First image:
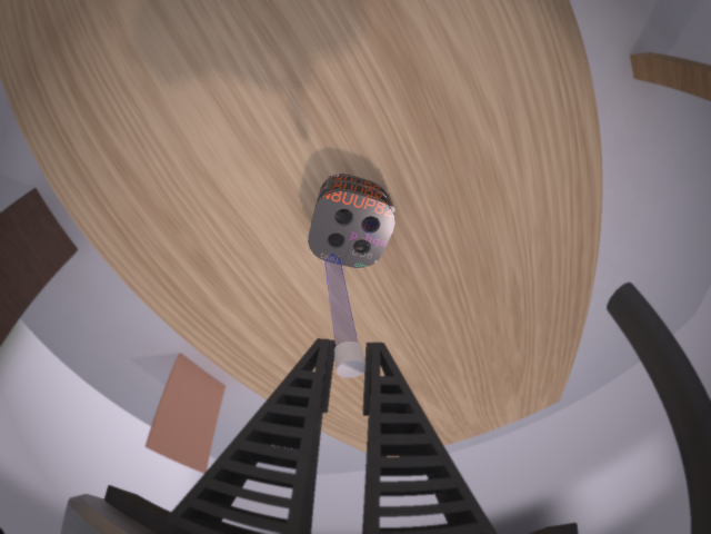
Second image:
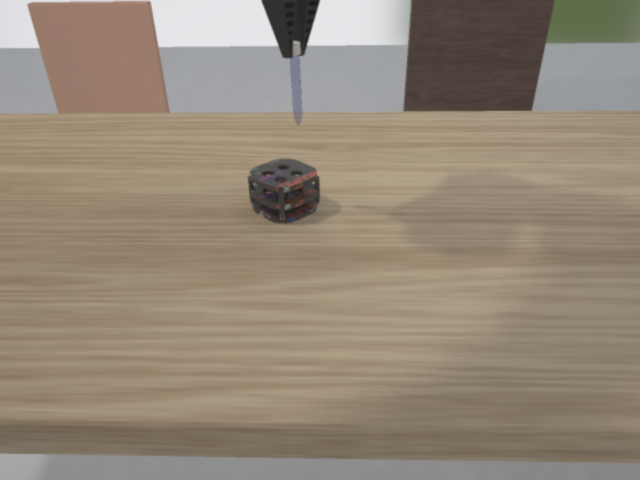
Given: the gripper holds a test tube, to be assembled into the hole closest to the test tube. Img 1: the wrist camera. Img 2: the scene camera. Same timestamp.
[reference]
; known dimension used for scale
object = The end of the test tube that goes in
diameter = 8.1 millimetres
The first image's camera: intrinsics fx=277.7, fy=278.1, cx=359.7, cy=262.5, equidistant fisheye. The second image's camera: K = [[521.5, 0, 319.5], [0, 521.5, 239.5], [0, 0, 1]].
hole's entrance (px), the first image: (343, 217)
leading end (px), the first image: (331, 255)
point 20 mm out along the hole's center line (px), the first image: (343, 232)
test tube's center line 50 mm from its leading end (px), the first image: (343, 323)
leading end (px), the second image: (298, 124)
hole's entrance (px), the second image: (296, 172)
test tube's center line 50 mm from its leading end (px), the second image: (295, 69)
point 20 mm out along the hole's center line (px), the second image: (295, 152)
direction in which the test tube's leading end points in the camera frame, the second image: [0.03, 0.77, 0.64]
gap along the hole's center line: 43.8 mm
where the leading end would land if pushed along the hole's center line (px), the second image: (300, 170)
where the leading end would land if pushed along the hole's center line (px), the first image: (334, 217)

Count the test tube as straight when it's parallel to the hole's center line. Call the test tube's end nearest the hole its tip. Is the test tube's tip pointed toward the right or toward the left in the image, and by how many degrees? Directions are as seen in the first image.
Toward the left, 7°

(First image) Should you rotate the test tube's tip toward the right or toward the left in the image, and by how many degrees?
Toward the right, 7°

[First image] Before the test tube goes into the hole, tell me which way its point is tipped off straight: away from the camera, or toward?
Away

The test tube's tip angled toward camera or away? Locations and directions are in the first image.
away

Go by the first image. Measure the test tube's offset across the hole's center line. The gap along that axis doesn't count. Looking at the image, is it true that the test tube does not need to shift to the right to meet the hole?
No

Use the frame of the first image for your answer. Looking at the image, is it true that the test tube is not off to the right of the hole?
Yes

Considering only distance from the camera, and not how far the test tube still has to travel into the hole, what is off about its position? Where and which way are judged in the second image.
It is too far from the camera

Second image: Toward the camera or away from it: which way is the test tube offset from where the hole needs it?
Away
